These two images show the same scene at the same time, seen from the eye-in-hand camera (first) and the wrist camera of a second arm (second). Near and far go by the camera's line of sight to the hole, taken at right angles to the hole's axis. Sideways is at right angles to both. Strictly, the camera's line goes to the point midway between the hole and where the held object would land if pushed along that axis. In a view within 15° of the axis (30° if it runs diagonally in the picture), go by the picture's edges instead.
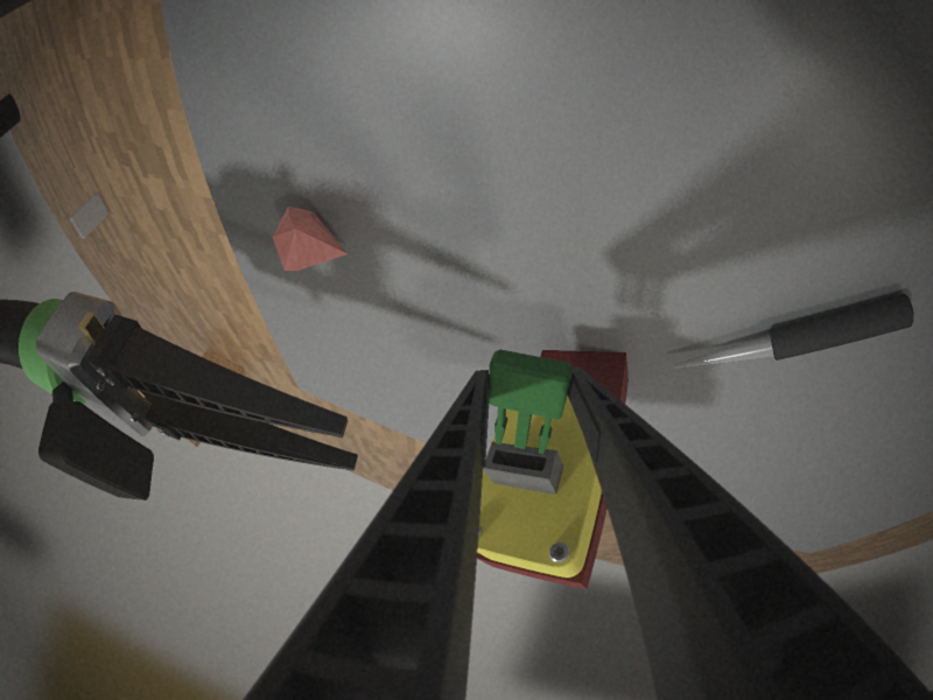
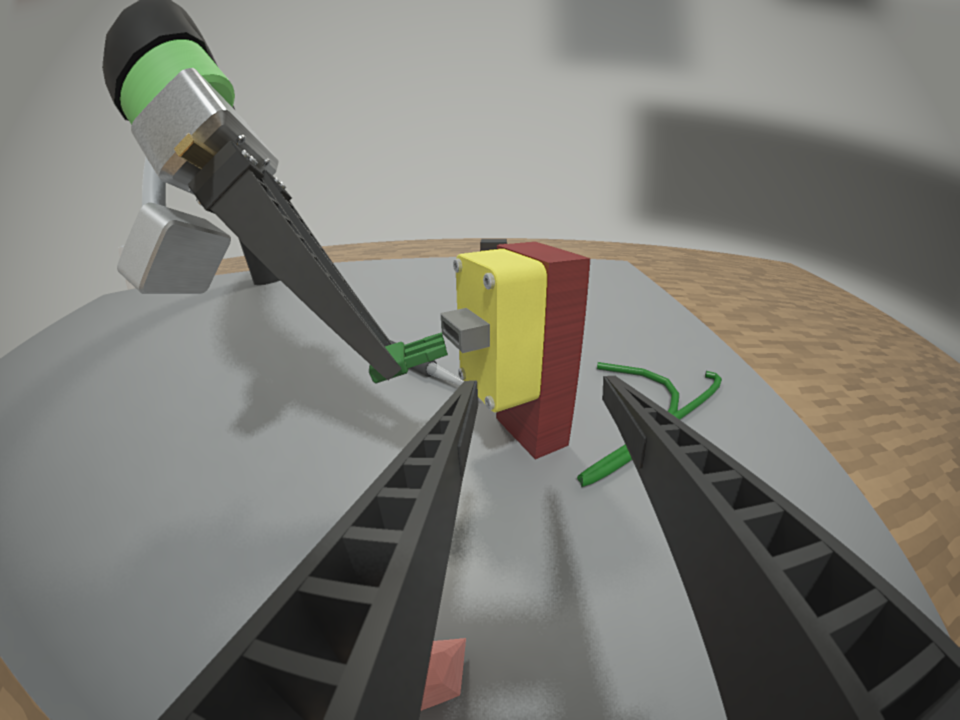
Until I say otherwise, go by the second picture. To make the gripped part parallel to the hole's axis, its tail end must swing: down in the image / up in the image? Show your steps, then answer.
Tip at (444, 343)
30 mm back along its center line: (383, 363)
If it were straight, that would be at (381, 358)
The difference has a component of 6.4 px down in the image
At about 2.25 px/mm, that's 6.4 / 2.25 = 2.8 mm
Its tail end leans asin(2.8 / 30) = 5° that way, so its tip points up in the image
So: Up
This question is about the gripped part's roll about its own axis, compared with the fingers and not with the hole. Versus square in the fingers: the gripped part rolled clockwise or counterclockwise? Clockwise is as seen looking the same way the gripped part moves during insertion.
Clockwise
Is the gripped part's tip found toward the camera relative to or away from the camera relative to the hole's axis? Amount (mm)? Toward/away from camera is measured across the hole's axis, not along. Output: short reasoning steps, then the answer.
The second picture: tip at (444, 343), hole at (450, 332)
The first picture: tip at (521, 443), hole at (518, 459)
Let g be the gap along the axis, d the offset away from the second picture's camera, and s the offset downward in the second picture
s ≈ 4.3 mm
In the second picture it looks 3.5 mm out along the axis: 0.94 g + 0.34 d = 3.5
In the first picture it looks 3.5 mm across the axis (right is positive): 0.95 d + 0.32 s = 3.5
Solving: g = 2.9 mm, d = 2.2 mm
So: Away, 2.2 mm
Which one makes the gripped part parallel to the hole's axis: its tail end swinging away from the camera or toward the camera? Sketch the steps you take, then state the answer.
If it were straight, the gripped part would be seen about 71° from end-on
It's seen about 92° from end-on
Its tail end leans 92 - 71 = 21° away from the camera, so its tip points toward the camera
So: Toward
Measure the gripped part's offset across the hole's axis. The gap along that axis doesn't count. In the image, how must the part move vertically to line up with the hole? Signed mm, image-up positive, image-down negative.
+4.3 mm
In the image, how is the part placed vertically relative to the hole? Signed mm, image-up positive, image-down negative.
-4.3 mm
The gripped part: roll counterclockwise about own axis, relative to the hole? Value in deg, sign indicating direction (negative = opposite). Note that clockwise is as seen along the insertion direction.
4
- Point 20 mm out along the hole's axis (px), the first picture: (501, 431)
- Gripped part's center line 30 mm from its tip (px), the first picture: (530, 377)
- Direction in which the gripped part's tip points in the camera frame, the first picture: [0.02, 0.77, 0.64]
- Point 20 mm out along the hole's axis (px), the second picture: (408, 341)
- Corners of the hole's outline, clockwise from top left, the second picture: (442, 319), (458, 334), (459, 345), (443, 330)
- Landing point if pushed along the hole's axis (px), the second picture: (450, 341)
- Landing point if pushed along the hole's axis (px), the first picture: (523, 447)
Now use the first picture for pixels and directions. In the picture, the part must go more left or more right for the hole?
More left
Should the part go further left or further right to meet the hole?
left
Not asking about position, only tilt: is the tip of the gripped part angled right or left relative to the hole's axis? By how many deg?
Left, 21°
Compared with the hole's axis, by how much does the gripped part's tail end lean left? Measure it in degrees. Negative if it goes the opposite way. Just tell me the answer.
-21
